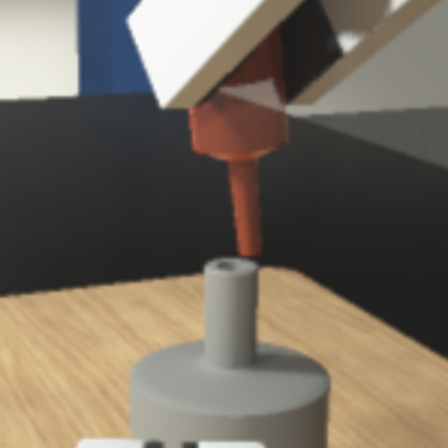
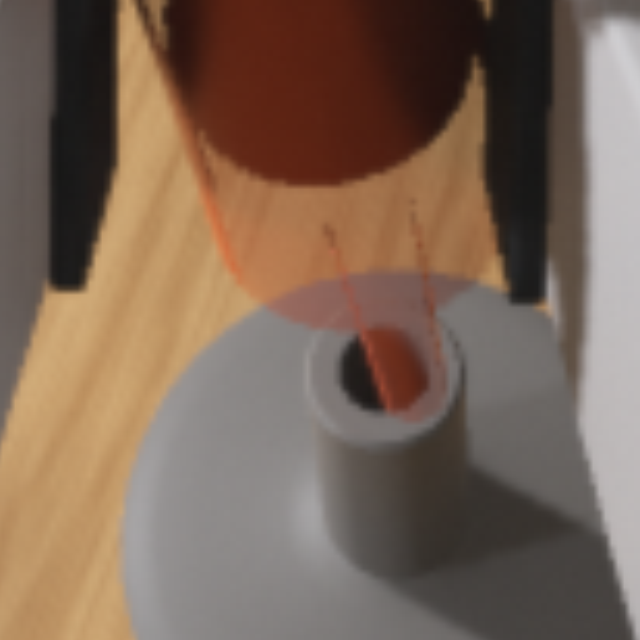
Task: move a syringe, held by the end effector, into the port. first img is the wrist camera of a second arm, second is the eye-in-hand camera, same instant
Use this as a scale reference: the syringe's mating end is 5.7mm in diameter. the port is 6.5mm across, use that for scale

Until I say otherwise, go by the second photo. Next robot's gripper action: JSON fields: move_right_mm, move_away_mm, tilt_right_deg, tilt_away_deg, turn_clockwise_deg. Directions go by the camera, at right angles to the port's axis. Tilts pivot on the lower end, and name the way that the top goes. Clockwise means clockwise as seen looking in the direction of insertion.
{"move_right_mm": -2.0, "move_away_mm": 3.3, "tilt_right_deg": 6, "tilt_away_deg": -3, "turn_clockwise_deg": 0}
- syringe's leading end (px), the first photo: [250, 252]
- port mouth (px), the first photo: [232, 265]
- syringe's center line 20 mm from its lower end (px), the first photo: [242, 158]
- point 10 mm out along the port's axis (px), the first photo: [233, 219]
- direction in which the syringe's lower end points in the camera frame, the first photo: [0.12, 0.94, 0.32]
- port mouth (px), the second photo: [384, 369]
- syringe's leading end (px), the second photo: [415, 390]
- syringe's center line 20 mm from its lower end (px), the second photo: [370, 220]
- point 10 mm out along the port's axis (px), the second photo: [377, 296]
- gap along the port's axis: 3.3 mm
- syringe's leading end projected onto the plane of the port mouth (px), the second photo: [417, 413]
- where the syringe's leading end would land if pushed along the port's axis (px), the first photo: [250, 267]
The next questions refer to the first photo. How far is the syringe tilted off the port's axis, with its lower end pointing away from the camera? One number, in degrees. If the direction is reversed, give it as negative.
1.8
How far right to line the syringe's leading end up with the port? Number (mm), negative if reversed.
-3.8
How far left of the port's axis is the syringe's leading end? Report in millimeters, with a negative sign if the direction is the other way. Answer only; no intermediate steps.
-3.8
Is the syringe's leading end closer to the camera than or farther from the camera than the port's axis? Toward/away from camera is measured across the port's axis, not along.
closer
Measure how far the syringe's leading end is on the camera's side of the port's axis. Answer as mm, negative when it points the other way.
0.9
